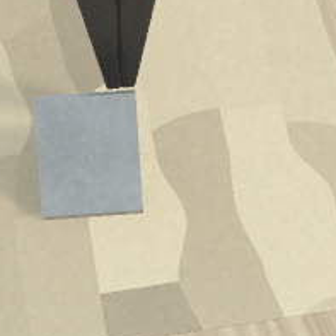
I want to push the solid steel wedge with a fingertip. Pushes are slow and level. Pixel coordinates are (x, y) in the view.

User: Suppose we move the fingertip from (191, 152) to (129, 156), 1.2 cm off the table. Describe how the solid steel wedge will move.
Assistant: It slides along with almost no turn.
